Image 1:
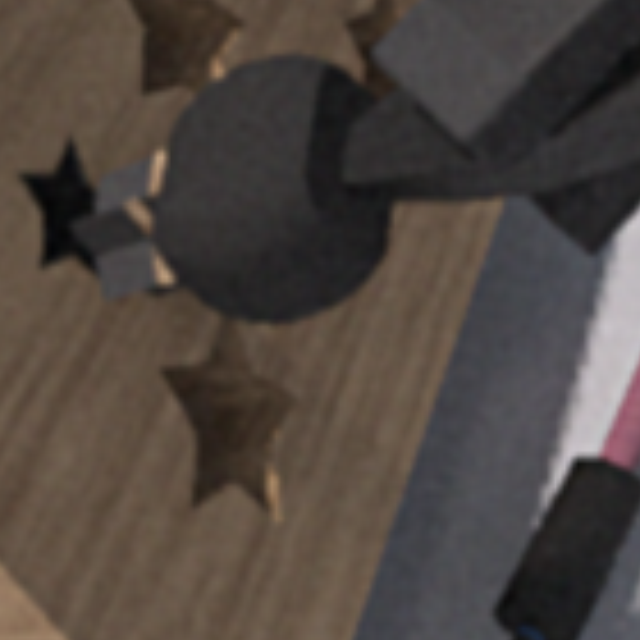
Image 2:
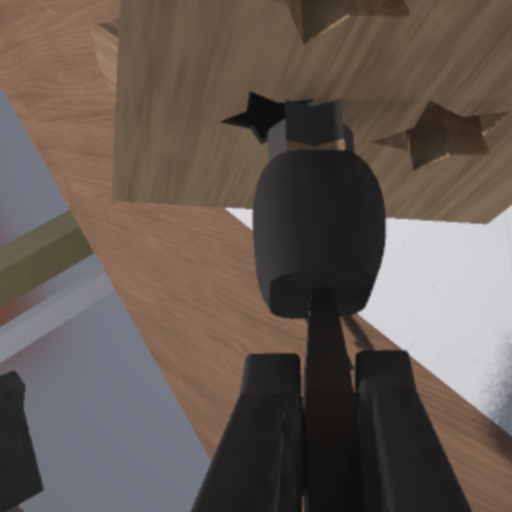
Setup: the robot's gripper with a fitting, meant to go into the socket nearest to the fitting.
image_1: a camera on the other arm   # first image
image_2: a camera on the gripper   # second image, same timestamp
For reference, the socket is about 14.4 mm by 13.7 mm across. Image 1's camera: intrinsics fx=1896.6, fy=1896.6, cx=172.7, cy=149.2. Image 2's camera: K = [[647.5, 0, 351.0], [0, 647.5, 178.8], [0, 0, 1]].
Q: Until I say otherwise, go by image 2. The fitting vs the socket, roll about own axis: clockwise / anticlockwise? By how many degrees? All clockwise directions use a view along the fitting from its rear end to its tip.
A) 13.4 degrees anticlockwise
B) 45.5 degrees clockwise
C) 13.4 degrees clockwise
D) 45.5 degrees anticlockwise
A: A
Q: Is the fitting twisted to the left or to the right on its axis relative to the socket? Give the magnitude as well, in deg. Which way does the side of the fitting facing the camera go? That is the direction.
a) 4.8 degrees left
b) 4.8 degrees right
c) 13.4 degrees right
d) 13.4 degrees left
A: d
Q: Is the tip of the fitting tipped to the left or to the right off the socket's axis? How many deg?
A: 0.6 degrees right
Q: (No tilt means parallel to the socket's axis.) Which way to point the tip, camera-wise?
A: Toward the camera.
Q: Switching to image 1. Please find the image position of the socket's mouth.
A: [72, 213]
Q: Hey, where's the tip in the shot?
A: [115, 244]
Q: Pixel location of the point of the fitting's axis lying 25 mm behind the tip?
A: [313, 176]
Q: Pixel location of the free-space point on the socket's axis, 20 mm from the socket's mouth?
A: [228, 168]
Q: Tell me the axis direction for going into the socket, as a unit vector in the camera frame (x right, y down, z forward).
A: [-0.77, 0.23, 0.60]
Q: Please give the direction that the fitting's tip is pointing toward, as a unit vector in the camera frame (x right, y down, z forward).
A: [-0.77, 0.29, 0.57]
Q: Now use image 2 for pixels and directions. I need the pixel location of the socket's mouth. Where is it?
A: [272, 118]
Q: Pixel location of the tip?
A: [311, 120]
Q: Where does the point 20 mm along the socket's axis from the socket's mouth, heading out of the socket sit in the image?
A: [275, 234]
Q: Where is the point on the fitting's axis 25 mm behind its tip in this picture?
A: [318, 265]
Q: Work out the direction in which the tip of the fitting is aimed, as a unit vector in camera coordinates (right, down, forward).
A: [-0.07, -0.86, 0.50]
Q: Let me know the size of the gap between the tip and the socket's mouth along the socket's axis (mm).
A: 1
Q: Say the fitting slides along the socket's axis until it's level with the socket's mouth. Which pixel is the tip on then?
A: [311, 117]
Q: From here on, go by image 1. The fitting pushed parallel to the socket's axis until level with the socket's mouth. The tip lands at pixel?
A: [111, 245]
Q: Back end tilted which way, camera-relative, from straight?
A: Away from the camera.
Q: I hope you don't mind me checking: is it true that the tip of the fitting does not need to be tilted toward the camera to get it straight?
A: Yes
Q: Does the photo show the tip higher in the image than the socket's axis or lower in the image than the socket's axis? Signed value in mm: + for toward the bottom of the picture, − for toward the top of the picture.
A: 4
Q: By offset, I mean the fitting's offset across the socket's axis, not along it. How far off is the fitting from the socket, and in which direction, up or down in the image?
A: 4 mm down
